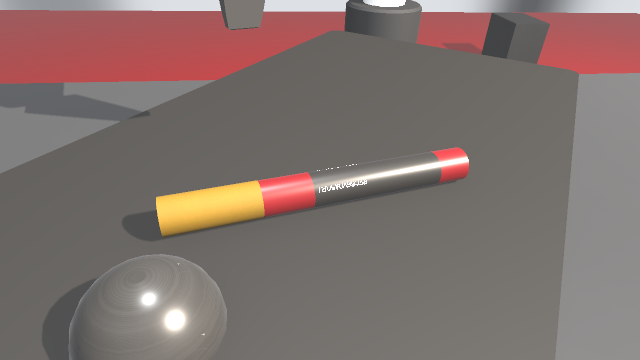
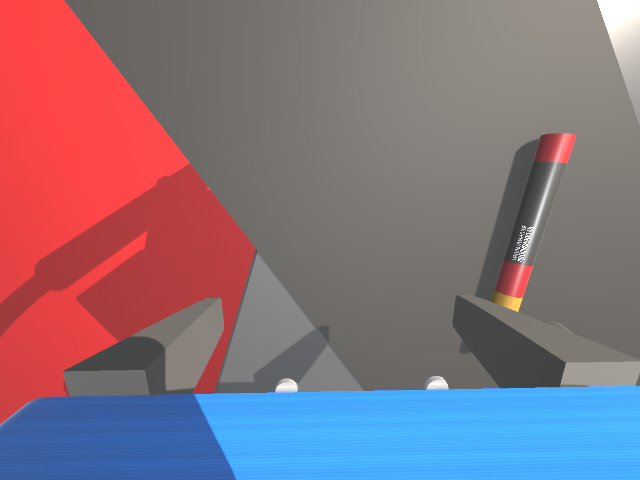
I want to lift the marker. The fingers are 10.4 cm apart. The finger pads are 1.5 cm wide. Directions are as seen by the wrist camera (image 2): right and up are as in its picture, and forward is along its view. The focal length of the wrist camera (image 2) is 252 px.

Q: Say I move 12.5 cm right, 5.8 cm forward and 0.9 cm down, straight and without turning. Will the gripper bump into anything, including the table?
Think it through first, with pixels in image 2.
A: Path of the gripper's tip: (339, 311) to (517, 300)
Height above the table: 6.2 cm to 0.9 cm
Nothing is in the way.
Answer: No.

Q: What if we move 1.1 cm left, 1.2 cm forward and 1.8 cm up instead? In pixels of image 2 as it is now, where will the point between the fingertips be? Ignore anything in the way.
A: (315, 267)

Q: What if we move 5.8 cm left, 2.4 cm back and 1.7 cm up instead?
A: (179, 282)

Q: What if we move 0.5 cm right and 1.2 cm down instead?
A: (351, 338)

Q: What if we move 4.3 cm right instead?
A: (435, 310)
